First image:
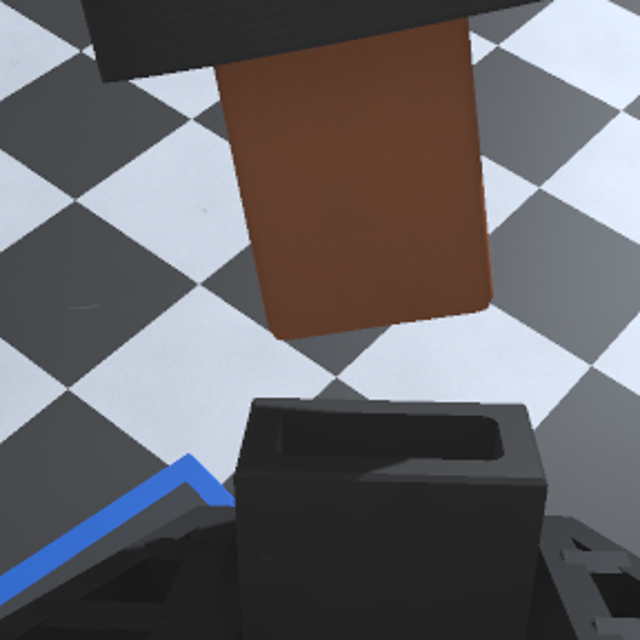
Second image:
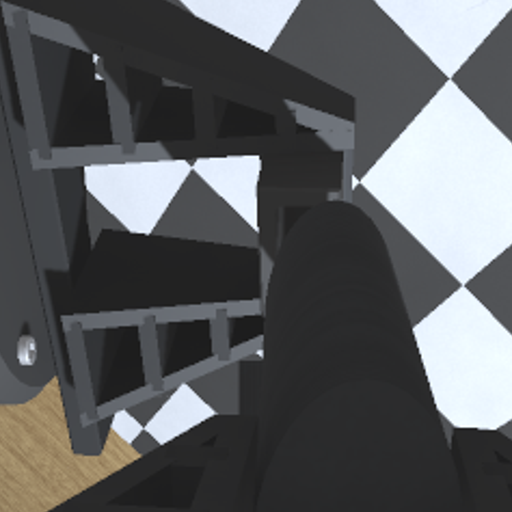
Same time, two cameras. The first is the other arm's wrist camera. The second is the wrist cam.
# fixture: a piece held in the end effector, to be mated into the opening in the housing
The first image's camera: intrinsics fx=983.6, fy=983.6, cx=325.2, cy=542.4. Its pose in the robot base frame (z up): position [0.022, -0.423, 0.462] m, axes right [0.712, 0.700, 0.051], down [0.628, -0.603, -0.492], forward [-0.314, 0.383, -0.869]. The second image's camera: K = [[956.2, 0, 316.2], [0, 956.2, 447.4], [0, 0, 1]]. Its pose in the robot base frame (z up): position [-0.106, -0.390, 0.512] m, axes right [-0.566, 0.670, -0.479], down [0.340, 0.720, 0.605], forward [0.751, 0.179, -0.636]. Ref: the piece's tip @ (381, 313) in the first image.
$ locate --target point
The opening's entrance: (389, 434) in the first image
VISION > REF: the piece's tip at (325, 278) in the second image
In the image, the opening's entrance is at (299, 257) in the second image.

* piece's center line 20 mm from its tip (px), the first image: (337, 18)
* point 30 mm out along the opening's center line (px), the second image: (285, 366)
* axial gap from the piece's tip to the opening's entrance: 8 mm
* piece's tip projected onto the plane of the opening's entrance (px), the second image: (327, 252)
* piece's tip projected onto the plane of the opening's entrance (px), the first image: (377, 408)
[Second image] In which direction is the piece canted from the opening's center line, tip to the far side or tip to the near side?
far side
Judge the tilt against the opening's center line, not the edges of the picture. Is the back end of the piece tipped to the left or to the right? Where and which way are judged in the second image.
right
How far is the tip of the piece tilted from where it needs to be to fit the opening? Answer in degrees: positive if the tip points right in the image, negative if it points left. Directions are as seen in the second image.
-3°
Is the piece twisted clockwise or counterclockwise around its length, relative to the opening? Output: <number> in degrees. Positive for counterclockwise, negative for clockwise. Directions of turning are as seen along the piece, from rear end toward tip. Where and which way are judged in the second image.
-1
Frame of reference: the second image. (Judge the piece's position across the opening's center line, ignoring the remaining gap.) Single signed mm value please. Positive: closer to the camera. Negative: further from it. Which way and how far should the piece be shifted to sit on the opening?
-1
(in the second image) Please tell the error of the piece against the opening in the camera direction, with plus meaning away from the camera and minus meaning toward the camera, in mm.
-1 mm
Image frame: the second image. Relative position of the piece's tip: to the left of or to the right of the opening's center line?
right
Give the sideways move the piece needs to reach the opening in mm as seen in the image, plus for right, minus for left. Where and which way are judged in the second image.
-4 mm
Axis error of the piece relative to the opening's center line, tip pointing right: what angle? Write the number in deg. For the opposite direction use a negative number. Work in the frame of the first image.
11
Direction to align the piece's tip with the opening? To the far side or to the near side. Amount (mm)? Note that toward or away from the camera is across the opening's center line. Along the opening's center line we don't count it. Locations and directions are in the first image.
near side, 4 mm
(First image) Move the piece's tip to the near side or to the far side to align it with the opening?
near side
